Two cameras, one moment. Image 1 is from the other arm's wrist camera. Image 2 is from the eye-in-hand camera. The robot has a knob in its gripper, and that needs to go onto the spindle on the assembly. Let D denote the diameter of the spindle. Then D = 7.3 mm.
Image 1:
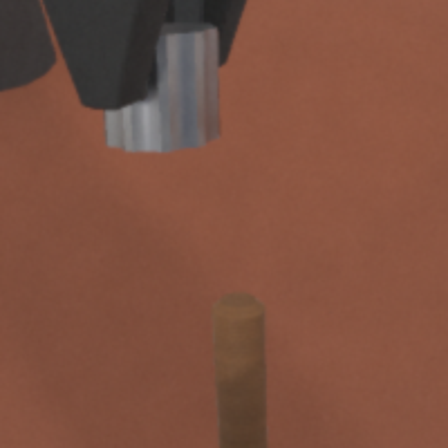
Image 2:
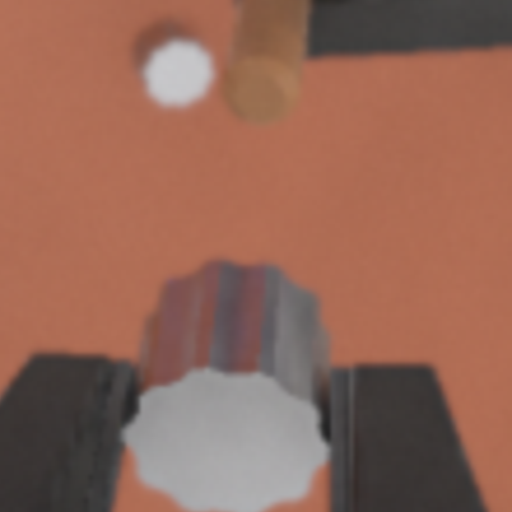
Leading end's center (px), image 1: [162, 136]
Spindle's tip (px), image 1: [238, 299]
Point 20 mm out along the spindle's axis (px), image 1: [234, 157]
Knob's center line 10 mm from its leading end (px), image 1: [158, 62]
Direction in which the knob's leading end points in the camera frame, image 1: [0.00, 0.95, 0.31]
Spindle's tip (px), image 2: [259, 98]
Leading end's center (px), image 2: [237, 332]
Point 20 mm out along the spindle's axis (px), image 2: [241, 217]
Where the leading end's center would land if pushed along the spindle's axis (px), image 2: [257, 192]
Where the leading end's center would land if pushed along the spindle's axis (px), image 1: [170, 288]
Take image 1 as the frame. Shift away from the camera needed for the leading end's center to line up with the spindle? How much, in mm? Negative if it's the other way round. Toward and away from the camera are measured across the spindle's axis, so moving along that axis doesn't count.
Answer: -5
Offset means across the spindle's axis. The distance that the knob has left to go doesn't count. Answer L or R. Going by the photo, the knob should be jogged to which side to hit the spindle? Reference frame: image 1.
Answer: R
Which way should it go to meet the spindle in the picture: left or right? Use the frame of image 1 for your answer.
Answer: Right
